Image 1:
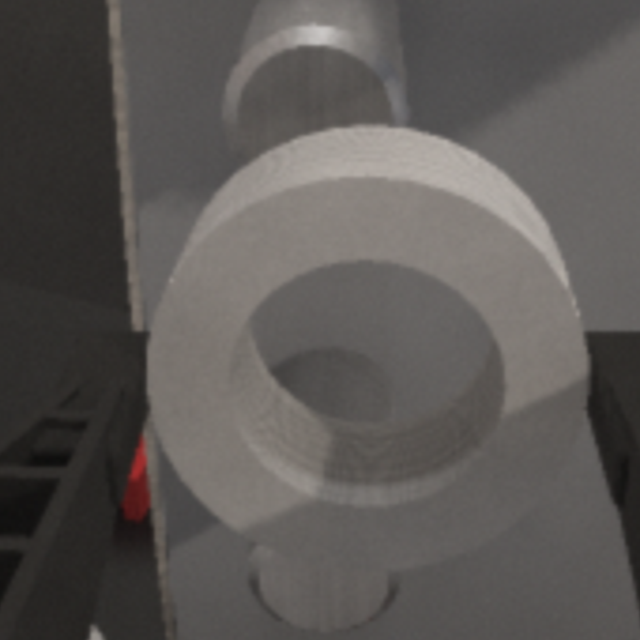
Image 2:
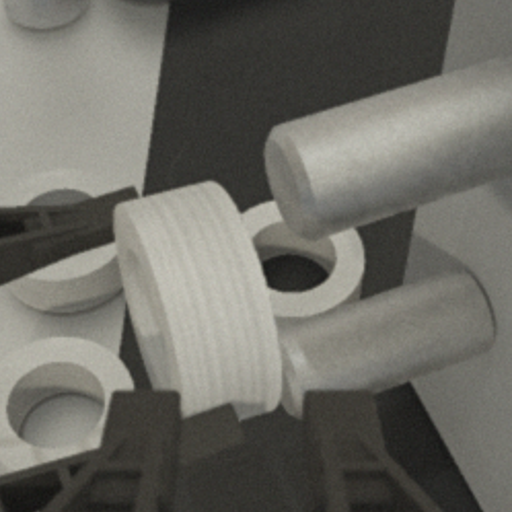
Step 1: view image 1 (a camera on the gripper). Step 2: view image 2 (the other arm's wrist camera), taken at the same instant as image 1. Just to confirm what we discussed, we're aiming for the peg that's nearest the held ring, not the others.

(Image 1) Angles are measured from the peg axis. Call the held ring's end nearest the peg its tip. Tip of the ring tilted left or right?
Right
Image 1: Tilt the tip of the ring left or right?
Left
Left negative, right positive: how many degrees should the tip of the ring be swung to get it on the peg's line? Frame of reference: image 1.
-2°
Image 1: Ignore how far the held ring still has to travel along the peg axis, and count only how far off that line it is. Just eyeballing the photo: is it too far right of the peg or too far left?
It's too far right.
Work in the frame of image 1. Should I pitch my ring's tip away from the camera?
No.
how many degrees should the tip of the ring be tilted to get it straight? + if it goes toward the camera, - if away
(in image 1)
+3°
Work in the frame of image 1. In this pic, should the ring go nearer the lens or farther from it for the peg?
Nearer
